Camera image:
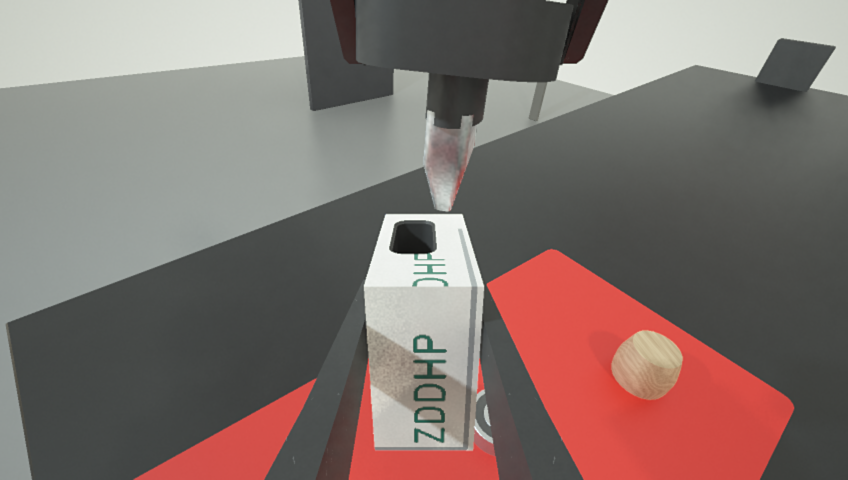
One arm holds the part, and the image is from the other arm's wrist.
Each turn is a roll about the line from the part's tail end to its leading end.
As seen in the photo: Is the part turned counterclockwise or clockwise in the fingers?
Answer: Clockwise

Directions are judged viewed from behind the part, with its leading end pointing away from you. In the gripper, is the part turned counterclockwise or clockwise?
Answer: Clockwise

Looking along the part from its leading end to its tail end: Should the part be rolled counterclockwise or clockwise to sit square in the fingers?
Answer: Clockwise

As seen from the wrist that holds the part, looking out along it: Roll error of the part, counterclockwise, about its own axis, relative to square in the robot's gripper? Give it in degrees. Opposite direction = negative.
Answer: -12
